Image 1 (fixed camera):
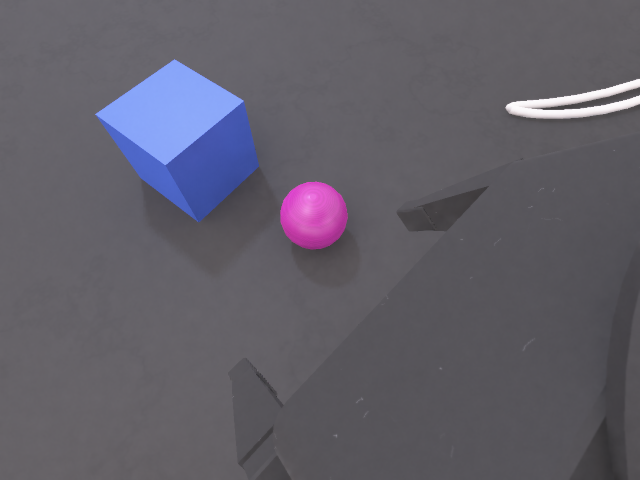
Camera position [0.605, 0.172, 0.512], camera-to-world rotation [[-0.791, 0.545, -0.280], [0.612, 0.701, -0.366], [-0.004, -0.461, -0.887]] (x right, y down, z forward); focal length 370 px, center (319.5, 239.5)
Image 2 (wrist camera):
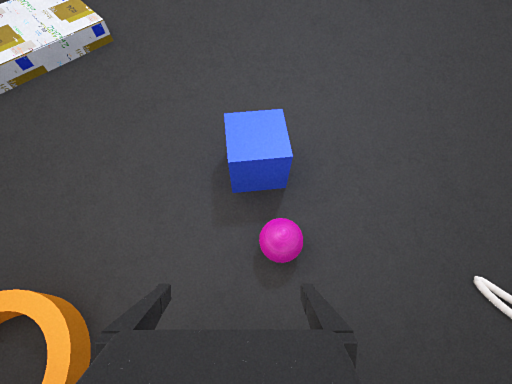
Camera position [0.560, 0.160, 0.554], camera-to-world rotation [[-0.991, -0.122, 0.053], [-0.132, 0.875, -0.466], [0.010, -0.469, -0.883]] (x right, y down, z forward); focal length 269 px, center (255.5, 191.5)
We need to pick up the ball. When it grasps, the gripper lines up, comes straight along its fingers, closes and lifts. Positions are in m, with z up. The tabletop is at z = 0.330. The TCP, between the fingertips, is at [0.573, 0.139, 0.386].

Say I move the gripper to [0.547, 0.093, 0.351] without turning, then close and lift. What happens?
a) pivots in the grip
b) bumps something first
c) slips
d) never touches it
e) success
e

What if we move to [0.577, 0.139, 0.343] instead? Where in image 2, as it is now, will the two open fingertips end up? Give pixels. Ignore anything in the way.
[181, 299] and [285, 299]

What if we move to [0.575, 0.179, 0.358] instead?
[161, 366] and [285, 366]

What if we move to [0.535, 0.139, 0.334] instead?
[238, 308] and [339, 308]

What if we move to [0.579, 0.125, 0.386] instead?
[167, 266] and [291, 266]

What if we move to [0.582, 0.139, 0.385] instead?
[156, 289] and [284, 289]

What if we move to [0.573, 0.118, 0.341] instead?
[194, 271] and [292, 271]

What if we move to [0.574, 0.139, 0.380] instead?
[172, 292] and [296, 292]

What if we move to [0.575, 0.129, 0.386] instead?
[171, 273] and [296, 273]
